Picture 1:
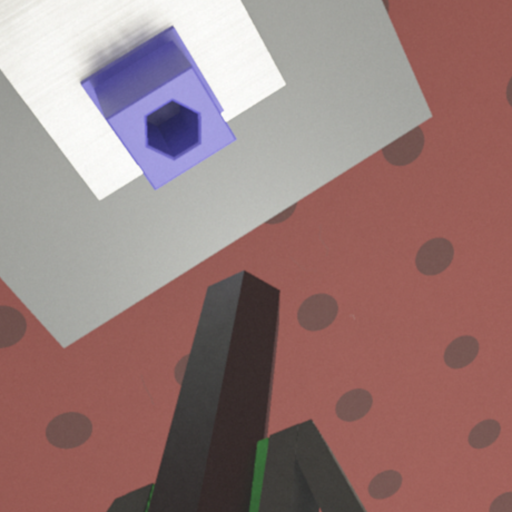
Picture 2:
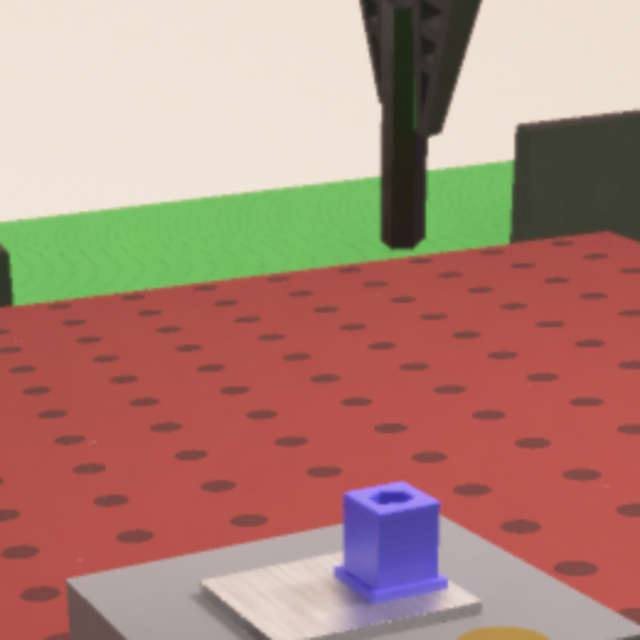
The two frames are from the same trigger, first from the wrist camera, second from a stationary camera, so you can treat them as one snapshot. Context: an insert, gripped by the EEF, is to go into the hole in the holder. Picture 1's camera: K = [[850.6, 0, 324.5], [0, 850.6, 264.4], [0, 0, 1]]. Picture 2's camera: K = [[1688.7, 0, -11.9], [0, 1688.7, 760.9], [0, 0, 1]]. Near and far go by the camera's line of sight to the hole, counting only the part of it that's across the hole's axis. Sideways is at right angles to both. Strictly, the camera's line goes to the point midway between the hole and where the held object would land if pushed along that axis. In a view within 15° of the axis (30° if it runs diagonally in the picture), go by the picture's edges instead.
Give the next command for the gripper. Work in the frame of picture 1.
Tilt the insert's back end 18 degrees to the right and 9 degrees further from the camera, pivoting on its leading end. Shift the insert 3.5 mm to the right. Then slide it straight in.
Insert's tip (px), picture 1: [244, 305]
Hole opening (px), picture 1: [173, 130]
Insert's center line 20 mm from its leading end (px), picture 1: [228, 390]
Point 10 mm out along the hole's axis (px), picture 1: [182, 146]
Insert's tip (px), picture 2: [402, 240]
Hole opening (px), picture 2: [391, 496]
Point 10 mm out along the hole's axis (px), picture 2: [391, 462]
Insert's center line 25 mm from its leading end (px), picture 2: [404, 149]
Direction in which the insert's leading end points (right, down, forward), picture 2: [0.16, 0.68, 0.72]
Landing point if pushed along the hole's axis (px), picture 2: [397, 500]
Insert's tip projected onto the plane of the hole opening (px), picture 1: [159, 138]

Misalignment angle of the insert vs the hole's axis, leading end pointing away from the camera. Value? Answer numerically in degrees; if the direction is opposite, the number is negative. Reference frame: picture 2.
20

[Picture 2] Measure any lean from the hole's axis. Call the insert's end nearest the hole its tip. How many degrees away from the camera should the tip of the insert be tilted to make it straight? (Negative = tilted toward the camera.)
-20°
